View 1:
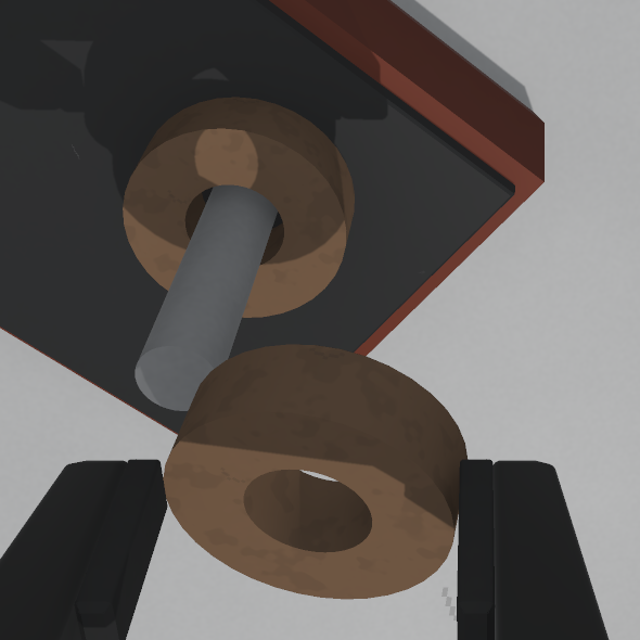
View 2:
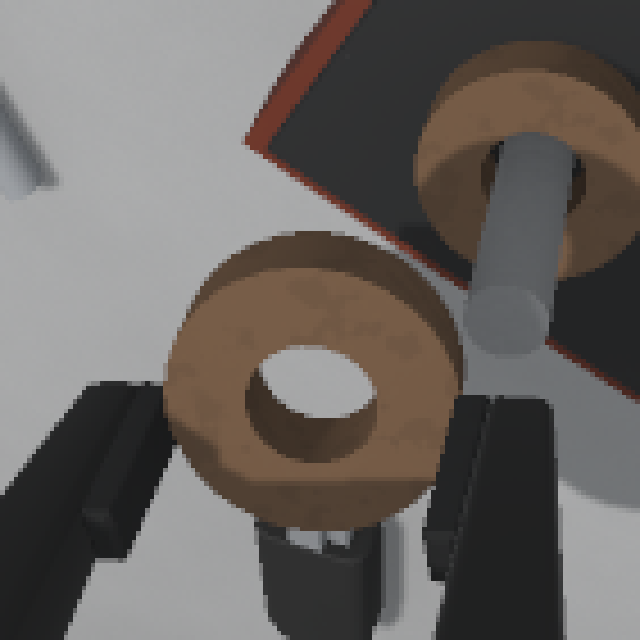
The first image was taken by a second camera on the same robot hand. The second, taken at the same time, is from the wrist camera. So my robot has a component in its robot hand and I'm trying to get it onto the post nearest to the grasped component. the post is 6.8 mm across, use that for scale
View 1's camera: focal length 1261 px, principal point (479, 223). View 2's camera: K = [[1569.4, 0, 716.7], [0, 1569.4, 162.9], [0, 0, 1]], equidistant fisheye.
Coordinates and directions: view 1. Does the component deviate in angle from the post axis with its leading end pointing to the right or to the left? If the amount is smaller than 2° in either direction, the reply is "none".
right
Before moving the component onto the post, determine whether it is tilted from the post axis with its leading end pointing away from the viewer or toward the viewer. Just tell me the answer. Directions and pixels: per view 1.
toward
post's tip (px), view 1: (176, 379)
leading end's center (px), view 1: (329, 441)
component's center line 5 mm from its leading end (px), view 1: (313, 493)
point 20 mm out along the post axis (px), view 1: (104, 565)
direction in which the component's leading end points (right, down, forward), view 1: [0.15, -0.64, 0.76]
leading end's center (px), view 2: (321, 362)
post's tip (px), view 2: (506, 321)
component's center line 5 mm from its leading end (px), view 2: (314, 394)
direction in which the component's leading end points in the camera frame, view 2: [-0.11, -0.35, 0.93]
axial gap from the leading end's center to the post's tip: 6.3 mm
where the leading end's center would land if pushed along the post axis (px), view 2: (337, 316)
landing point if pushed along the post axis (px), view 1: (340, 388)
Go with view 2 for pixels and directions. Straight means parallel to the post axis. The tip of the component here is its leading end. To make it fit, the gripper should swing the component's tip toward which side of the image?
Right
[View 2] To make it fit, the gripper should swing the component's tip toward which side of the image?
Right
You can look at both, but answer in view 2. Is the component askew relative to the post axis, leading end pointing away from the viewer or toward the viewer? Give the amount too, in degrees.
away, 9.2°
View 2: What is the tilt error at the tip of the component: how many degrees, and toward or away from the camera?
9.2° away from the camera
